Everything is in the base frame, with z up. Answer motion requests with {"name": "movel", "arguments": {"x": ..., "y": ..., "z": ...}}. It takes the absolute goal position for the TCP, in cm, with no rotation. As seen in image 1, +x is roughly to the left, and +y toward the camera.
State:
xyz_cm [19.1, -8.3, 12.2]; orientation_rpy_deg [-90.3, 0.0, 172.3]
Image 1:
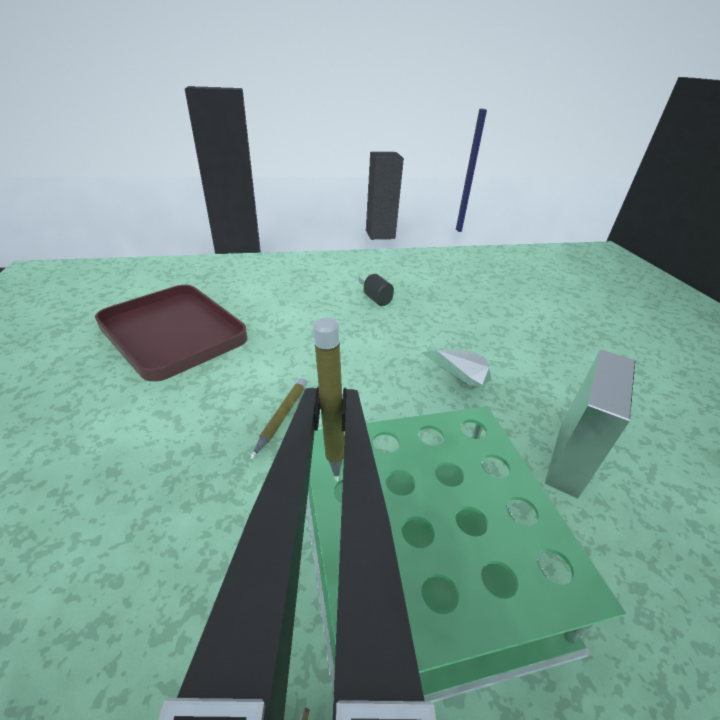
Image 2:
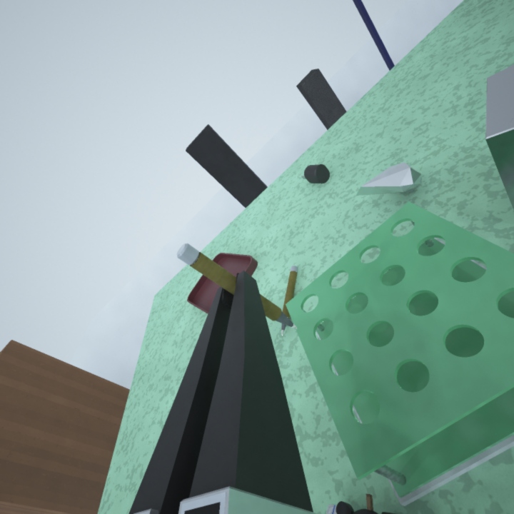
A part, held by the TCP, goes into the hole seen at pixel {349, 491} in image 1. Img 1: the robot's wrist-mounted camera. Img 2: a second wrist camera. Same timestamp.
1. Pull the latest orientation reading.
[-90.3, 0.0, 172.3]
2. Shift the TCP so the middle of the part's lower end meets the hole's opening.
{"name": "movel", "arguments": {"x": 18.4, "y": -9.2, "z": 9.9}}
